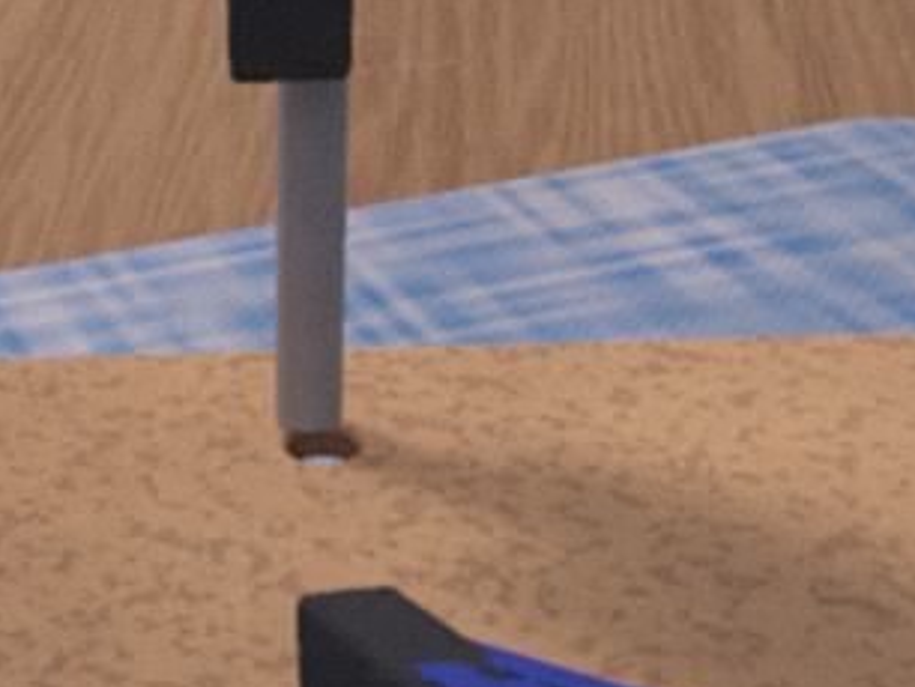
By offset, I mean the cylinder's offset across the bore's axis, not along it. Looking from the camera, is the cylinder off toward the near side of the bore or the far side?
Far side
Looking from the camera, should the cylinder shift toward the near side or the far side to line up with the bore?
Near side
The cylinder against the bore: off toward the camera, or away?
away
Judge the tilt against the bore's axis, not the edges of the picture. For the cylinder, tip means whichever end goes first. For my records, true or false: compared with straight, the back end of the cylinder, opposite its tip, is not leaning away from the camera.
False
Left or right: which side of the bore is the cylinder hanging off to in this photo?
left
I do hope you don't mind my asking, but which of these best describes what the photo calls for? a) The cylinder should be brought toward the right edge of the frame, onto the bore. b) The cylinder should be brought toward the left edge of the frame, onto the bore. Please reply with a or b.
a
